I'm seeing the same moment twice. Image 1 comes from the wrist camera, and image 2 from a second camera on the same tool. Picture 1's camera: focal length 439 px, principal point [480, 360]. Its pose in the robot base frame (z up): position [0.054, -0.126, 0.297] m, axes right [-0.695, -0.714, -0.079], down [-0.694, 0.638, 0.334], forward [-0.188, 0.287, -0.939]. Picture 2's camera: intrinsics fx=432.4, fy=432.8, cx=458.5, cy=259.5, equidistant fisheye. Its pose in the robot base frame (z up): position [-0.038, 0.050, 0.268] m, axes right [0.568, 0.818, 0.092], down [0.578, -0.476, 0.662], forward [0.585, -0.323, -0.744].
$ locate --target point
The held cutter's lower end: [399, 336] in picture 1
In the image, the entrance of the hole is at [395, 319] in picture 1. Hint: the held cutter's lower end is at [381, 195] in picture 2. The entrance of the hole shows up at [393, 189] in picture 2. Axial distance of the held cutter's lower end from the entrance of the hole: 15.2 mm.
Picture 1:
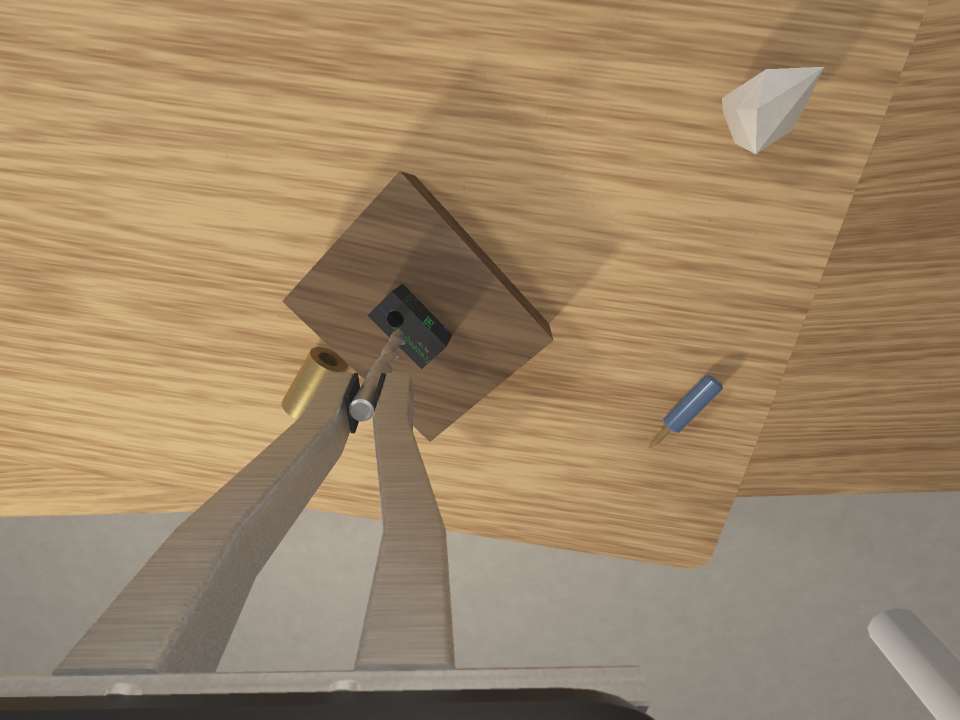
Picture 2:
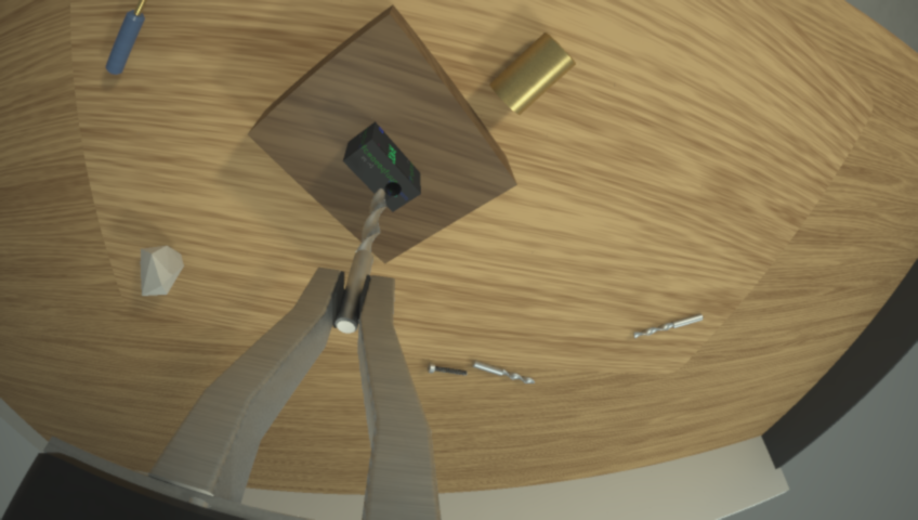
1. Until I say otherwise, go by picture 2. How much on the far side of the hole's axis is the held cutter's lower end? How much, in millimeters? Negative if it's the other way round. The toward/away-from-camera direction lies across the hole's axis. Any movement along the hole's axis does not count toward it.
-5.3

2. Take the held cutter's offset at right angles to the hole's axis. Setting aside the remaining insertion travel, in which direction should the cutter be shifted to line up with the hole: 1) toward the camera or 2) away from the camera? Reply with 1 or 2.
2

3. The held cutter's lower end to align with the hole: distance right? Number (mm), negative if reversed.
6.0

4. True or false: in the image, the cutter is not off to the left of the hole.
False

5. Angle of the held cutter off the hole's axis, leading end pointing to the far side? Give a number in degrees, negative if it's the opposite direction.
0

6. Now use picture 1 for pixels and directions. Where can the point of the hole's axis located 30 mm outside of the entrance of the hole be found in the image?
[379, 334]

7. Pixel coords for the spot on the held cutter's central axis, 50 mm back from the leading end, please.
[382, 370]

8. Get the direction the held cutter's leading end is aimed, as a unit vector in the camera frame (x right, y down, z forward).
[-0.02, -0.34, 0.94]

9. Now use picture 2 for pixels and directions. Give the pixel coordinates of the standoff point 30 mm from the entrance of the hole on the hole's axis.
[391, 221]

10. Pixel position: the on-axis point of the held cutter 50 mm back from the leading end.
[363, 257]

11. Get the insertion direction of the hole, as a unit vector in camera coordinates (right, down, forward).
[-0.09, -0.66, 0.74]

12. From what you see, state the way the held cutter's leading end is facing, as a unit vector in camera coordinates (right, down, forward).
[0.01, -0.65, 0.76]

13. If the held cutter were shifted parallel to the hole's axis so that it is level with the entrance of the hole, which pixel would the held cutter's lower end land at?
[382, 180]

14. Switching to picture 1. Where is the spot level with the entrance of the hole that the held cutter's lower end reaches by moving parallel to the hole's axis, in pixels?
[406, 328]

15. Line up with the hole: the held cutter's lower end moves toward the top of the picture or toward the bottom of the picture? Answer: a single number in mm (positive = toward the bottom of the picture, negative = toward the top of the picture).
-5.3

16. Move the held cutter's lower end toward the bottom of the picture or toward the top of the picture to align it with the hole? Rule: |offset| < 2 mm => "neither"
up

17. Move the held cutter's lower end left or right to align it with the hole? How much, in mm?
left, 6.0 mm

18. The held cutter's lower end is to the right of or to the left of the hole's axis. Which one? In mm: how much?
right, 6.0 mm
